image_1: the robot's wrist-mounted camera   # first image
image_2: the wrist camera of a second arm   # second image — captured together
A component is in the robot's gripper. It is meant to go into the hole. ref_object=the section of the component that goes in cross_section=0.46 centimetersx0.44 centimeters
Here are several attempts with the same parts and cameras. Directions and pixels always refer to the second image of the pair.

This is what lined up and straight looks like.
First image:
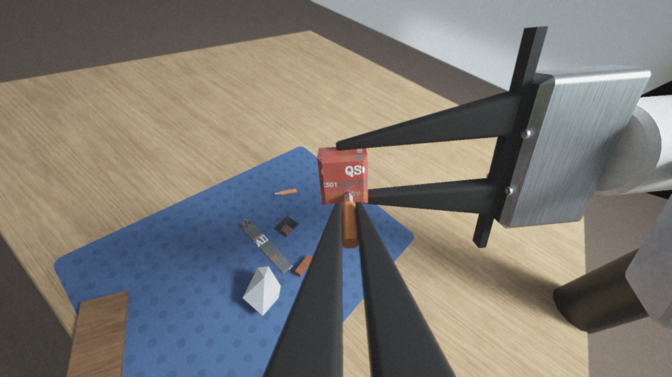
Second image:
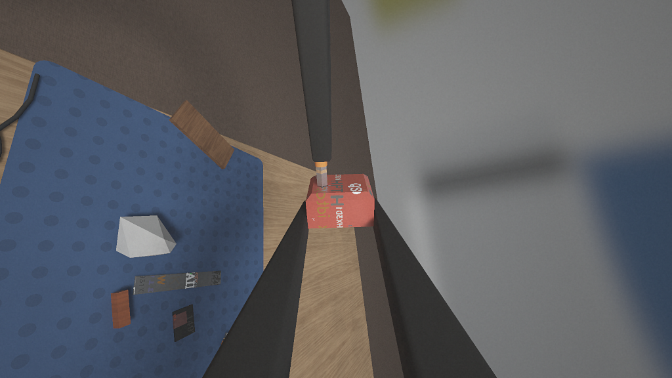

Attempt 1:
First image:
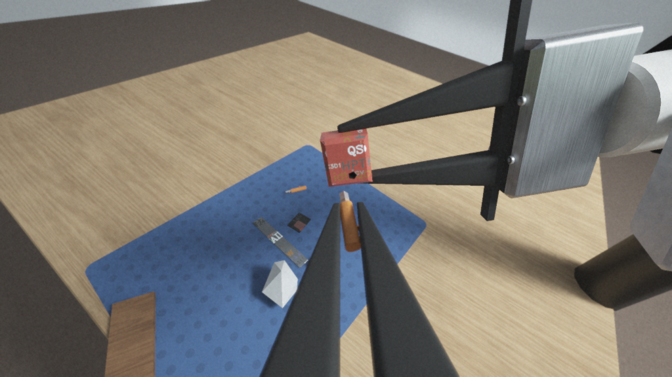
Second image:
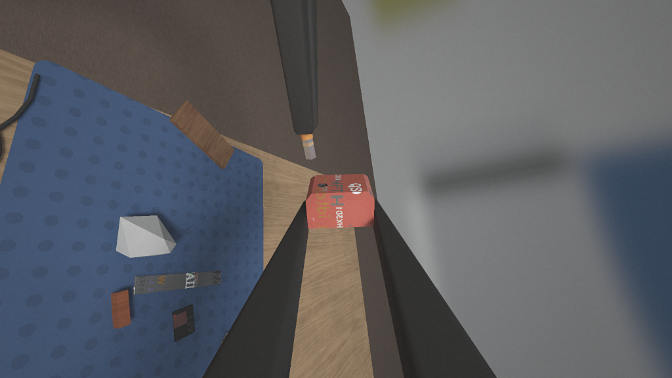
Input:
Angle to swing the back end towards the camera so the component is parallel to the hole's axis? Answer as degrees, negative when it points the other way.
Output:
-4
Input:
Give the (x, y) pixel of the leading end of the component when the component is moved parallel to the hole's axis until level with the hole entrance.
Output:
(312, 180)

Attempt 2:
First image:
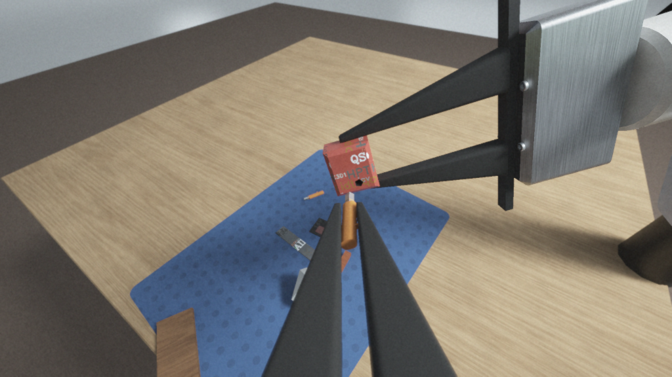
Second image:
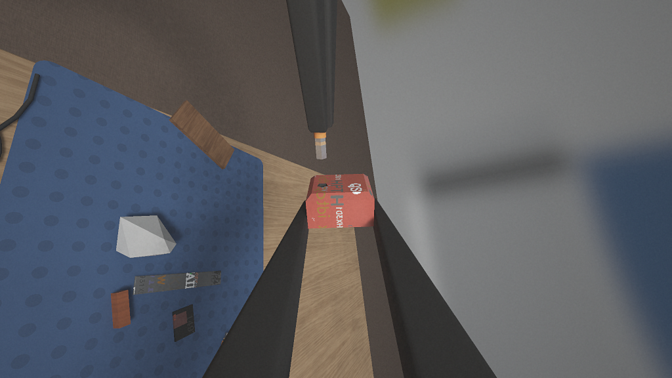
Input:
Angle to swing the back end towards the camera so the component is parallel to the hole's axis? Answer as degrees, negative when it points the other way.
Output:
2
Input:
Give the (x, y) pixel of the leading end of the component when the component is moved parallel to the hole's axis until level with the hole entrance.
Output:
(322, 180)

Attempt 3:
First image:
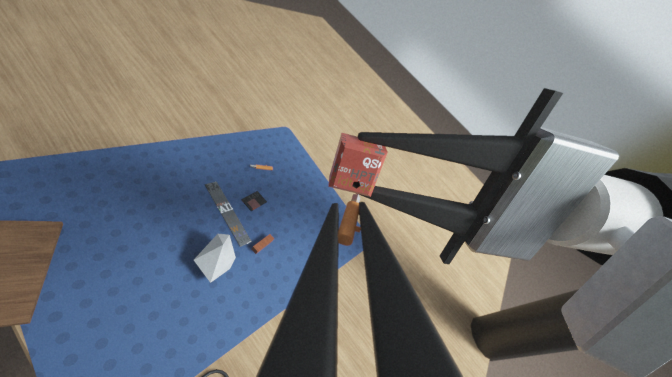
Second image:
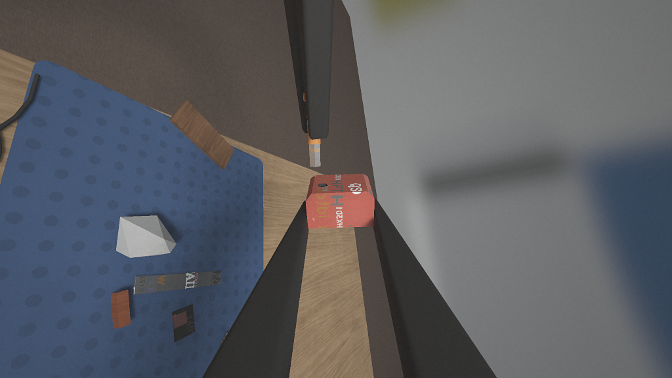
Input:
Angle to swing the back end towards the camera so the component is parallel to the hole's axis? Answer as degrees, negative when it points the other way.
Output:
11
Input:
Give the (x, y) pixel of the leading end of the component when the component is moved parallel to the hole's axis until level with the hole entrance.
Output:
(316, 185)
